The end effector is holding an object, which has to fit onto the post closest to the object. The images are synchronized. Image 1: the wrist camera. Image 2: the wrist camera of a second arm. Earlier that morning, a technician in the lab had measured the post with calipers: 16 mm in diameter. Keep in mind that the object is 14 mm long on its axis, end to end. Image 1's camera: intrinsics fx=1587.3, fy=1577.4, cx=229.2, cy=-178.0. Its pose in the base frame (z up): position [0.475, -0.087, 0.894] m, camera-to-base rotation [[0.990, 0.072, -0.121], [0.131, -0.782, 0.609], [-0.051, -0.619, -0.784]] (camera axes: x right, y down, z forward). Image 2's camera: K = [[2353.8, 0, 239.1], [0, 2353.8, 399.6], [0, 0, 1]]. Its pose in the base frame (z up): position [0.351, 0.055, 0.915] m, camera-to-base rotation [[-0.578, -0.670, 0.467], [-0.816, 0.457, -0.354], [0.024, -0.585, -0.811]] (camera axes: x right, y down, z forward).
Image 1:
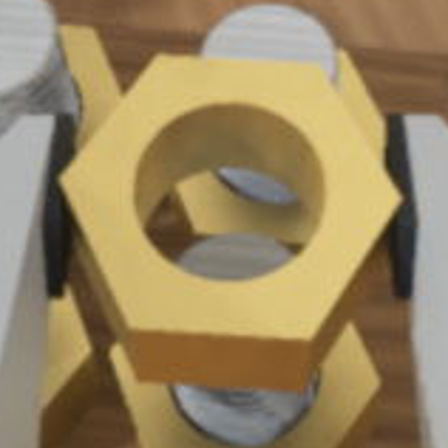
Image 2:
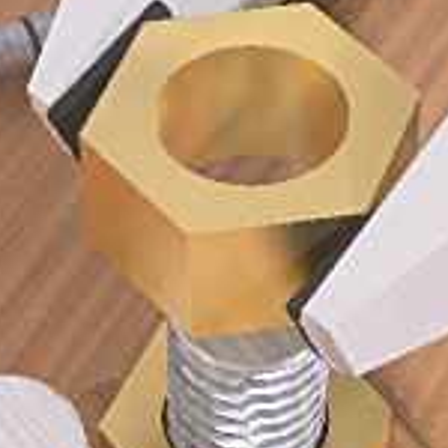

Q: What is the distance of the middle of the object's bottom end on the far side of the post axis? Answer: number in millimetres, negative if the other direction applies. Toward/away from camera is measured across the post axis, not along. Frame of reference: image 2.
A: -0.2
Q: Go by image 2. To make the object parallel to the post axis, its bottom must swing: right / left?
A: left
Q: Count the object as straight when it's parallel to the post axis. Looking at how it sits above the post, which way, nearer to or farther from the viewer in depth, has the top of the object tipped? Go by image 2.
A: Away from the viewer
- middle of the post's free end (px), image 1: [235, 303]
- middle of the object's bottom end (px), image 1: [229, 251]
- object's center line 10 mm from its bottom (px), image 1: [229, 206]
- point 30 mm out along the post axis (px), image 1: [218, 169]
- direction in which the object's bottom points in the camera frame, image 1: [0.00, 0.62, 0.79]
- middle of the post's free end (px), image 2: [250, 304]
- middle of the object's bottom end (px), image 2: [251, 221]
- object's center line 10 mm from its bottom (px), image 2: [251, 143]
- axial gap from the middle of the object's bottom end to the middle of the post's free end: 12.1 mm
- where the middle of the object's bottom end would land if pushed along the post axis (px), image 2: [248, 305]
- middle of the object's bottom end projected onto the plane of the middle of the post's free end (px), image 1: [235, 300]
